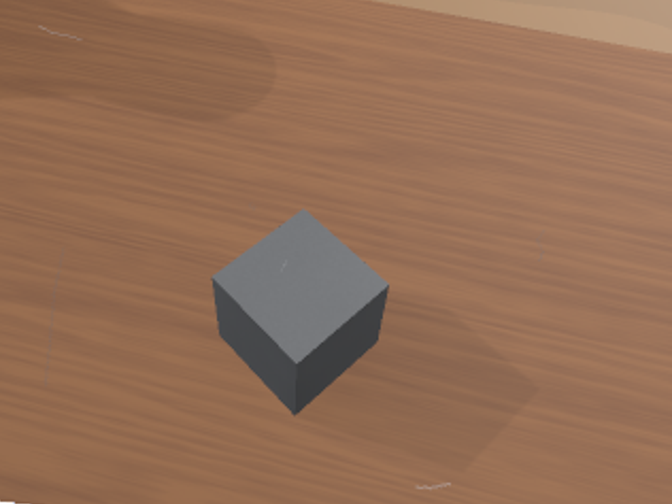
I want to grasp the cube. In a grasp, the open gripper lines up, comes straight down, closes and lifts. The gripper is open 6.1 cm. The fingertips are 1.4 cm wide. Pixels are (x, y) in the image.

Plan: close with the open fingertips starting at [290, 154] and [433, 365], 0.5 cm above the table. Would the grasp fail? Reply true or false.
true
